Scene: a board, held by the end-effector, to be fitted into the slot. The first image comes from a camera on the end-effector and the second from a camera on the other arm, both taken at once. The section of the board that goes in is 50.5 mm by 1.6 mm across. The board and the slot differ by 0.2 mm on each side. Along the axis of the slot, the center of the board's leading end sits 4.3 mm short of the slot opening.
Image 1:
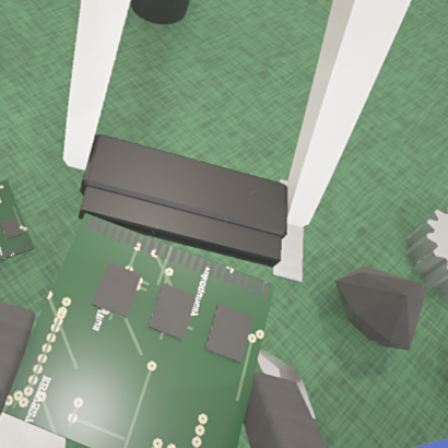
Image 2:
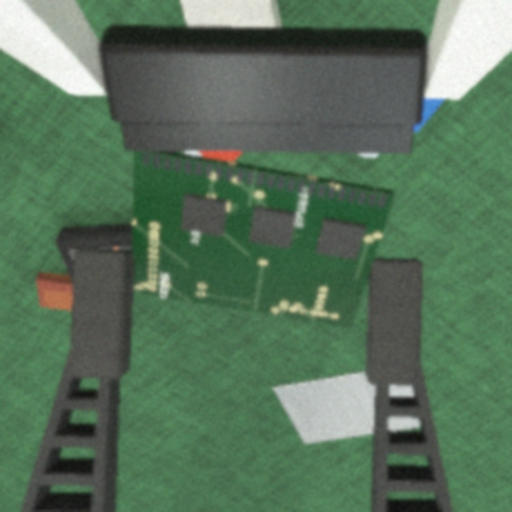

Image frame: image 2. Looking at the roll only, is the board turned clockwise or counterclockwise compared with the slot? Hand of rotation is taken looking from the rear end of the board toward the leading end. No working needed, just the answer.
Counterclockwise
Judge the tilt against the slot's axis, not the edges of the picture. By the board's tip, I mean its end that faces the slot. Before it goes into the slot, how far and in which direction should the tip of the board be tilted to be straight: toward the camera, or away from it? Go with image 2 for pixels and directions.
8° away from the camera
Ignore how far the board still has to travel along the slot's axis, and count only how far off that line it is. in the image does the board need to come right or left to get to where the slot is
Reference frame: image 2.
right
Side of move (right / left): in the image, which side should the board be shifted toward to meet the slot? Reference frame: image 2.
Right
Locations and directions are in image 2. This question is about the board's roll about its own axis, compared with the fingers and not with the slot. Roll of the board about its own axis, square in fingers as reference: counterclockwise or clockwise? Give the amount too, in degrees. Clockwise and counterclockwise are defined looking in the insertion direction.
5 degrees counterclockwise
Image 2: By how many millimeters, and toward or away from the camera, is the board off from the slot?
3 mm toward the camera.
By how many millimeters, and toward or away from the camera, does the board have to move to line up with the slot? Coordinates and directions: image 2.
3 mm away from the camera.
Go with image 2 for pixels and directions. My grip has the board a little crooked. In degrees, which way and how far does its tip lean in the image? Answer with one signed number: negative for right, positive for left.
-8°
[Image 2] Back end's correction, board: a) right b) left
a
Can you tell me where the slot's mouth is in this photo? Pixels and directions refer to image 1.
[180, 239]
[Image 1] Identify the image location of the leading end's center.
[178, 249]
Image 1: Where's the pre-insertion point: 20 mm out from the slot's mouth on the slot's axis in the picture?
[169, 313]
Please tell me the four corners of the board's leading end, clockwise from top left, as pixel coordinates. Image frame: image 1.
[87, 213], [273, 283], [270, 285], [87, 215]
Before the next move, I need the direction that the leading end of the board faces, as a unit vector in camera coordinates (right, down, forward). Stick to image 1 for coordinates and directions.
[0.34, -0.83, 0.45]
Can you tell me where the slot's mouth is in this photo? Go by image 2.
[269, 143]
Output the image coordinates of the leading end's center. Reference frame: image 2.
[266, 169]
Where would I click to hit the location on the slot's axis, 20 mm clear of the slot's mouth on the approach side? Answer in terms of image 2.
[273, 218]
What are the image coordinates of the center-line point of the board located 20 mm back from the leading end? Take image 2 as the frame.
[255, 233]
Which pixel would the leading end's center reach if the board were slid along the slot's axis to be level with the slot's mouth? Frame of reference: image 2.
[265, 152]
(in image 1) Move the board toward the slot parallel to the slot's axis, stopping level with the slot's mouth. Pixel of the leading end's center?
[180, 234]
